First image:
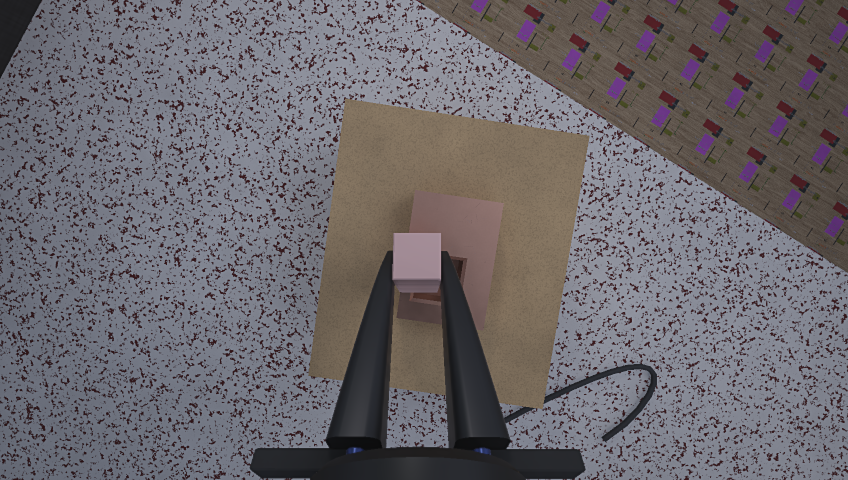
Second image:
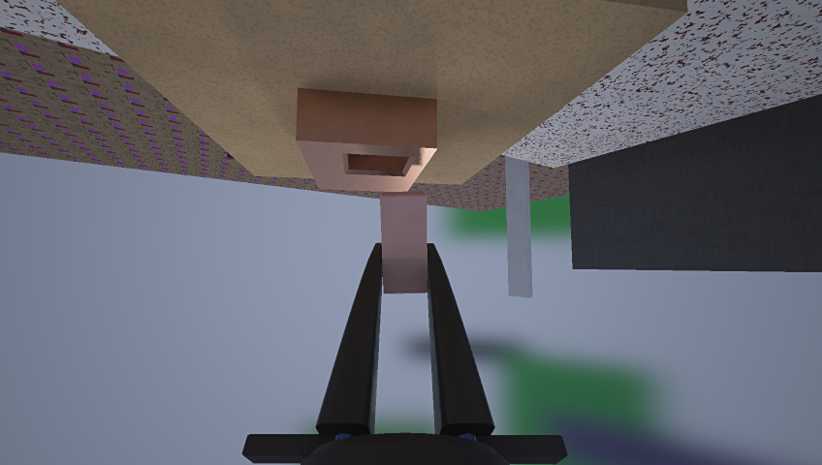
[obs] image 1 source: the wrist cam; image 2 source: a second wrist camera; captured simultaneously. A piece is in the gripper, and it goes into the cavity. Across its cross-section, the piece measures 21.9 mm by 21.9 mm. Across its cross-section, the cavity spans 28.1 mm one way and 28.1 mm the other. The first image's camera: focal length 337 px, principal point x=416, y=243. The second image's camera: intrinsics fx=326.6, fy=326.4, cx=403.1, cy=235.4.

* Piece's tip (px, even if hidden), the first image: x=418, y=273
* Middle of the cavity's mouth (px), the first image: x=438, y=279
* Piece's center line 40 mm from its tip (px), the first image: x=417, y=260
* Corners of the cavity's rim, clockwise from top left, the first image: x=419, y=254, x=463, y=261, x=456, y=304, x=412, y=298
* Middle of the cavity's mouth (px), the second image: x=377, y=166
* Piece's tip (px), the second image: x=403, y=193
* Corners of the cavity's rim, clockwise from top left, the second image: x=347, y=155, x=410, y=158, x=402, y=175, x=348, y=173
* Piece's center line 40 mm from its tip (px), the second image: x=404, y=269
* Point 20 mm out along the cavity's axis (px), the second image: x=376, y=207
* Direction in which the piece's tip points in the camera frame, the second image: [-0.02, -0.98, -0.22]
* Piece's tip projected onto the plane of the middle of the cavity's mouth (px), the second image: x=403, y=169
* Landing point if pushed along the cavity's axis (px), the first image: x=418, y=271
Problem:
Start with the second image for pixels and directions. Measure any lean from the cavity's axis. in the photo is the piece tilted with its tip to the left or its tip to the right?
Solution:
left
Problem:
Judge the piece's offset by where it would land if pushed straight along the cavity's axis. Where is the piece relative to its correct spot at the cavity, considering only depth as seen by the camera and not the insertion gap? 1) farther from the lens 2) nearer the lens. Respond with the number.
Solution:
1
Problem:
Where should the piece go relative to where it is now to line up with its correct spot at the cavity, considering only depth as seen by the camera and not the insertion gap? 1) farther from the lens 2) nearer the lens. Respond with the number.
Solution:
2
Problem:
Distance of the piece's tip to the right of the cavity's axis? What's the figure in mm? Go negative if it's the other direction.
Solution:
12.8
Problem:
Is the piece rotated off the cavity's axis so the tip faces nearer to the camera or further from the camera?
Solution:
Nearer
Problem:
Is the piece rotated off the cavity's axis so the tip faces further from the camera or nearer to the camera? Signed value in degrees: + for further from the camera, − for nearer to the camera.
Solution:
-18
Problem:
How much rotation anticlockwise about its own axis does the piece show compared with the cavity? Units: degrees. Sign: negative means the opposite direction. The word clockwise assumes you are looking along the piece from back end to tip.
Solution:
8
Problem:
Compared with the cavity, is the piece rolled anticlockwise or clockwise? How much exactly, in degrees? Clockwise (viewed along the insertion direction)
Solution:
Anticlockwise, 8 deg
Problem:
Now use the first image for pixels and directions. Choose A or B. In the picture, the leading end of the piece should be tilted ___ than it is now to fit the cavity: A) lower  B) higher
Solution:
B
